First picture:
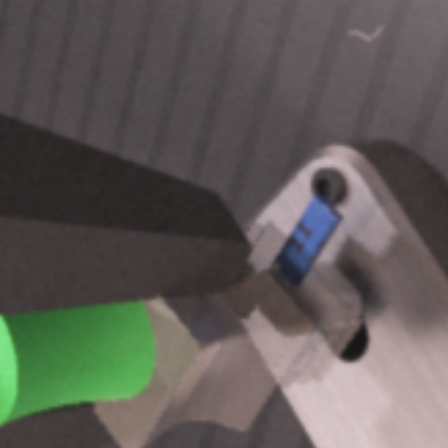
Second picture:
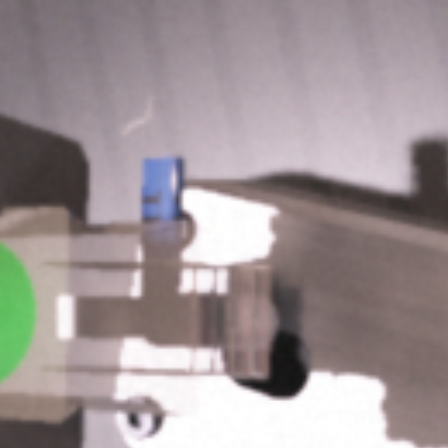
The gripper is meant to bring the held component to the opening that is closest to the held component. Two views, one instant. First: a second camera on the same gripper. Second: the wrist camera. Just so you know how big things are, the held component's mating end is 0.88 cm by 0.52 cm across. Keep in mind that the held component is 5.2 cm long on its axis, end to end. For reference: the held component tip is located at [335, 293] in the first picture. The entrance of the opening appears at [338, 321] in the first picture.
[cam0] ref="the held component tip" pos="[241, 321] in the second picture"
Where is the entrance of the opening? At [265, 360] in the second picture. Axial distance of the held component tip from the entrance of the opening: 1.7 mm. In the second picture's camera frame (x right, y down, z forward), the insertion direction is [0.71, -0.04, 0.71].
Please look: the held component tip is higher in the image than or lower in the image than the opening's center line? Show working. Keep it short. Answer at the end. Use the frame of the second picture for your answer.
Tip at [241, 321], opening at [265, 360]
Gap along the axis ≈ 1.7 mm
Pushed straight in, it lands at [251, 321]
Its miss has a component of 40.4 px up in the image
Scale that way ≈ 10.57 px/mm
Offset = 40.4 / 10.57 = 3.8 mm
Final answer: Higher

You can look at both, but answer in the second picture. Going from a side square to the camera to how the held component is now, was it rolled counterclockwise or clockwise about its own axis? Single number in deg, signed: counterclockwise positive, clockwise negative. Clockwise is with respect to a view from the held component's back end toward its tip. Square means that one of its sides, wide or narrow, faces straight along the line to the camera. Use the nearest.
1

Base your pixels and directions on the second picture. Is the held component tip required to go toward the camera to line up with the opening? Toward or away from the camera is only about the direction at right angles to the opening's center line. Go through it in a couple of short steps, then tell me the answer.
The second picture: tip at [241, 321], opening at [265, 360]
The first picture: tip at [335, 293], opening at [338, 321]
Let g be the gap along the axis, d the offset away from the second picture's camera, and s the offset downward in the second picture
s ≈ -3.8 mm
In the second picture it looks 1.8 mm out along the axis: 0.57 g + 0.82 d + 0.02 s = 1.8
In the first picture it looks -3.3 mm across the axis (down is positive): -0.77 d + 0.64 s = -3.3
Solving: g = 1.7 mm, d = 1.1 mm
Final answer: Yes

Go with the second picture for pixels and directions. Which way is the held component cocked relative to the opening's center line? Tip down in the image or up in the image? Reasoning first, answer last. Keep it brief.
Tip at [241, 321]
30 mm back along its center line: [19, 314]
If it were straight, that would be at [24, 336]
The difference has a component of 22.6 px up in the image
At about 12.25 px/mm, that's 22.6 / 12.25 = 1.8 mm
Its back end leans asin(1.8 / 30) = 3° that way, so its tip points down in the image
Final answer: Down

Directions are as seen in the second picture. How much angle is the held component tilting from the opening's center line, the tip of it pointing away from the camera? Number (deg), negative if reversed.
-1

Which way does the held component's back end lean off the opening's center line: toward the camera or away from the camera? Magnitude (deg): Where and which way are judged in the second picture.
Away, 1°

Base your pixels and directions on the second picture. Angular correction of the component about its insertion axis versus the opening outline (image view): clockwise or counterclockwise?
clockwise

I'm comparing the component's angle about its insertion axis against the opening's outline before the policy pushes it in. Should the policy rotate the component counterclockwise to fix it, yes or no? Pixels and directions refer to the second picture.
No.

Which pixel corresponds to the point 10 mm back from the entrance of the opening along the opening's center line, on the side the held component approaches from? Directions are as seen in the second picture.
[201, 366]

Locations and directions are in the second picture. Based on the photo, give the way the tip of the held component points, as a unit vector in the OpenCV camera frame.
[0.72, 0.02, 0.69]

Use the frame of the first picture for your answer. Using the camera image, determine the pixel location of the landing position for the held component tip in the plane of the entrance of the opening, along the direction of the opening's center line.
[344, 291]
